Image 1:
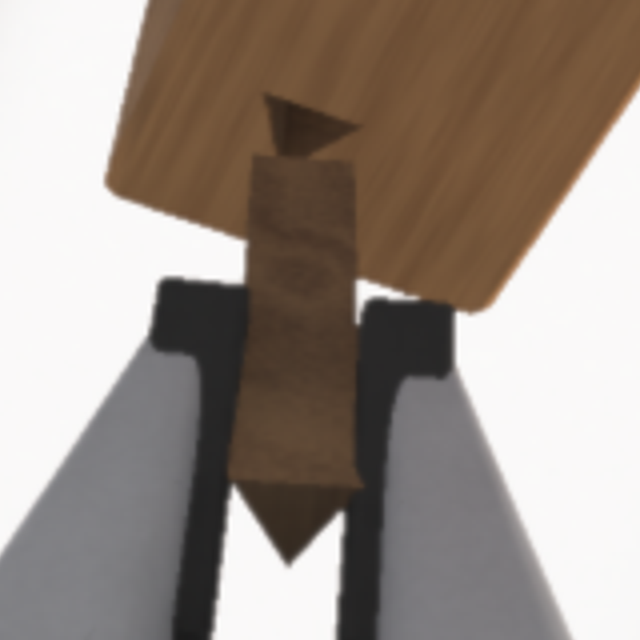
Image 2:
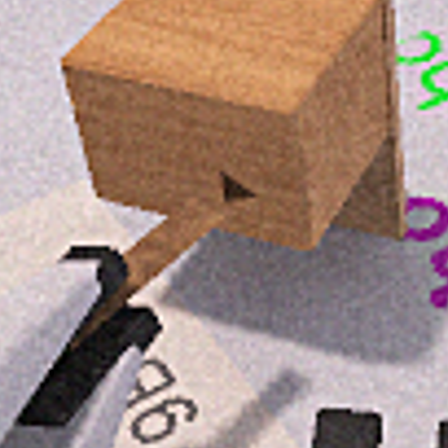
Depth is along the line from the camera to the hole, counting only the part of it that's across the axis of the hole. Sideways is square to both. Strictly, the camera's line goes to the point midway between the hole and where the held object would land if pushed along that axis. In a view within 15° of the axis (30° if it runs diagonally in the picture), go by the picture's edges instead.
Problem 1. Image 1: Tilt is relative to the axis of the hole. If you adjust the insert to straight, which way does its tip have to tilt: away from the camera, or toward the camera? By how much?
Toward the camera, 14 degrees
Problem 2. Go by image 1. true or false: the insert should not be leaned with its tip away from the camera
true
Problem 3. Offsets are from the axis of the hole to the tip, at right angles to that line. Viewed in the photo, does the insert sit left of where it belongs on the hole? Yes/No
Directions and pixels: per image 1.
No
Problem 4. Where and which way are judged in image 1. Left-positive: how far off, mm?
-0.6 mm
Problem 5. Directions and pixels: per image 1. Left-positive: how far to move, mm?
0.6 mm
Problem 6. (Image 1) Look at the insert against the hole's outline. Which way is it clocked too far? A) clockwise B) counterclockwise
B
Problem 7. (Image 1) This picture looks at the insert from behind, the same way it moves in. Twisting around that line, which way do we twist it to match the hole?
Clockwise.
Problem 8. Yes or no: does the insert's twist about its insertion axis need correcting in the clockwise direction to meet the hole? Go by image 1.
Yes
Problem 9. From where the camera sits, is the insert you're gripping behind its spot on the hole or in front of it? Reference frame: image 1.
In front
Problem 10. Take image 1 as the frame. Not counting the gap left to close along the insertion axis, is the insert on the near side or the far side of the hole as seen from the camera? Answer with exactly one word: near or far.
near
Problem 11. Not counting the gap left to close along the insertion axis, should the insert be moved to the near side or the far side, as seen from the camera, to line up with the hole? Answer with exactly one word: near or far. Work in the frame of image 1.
far
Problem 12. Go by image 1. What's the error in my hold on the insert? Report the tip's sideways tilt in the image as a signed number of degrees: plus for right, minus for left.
-2°
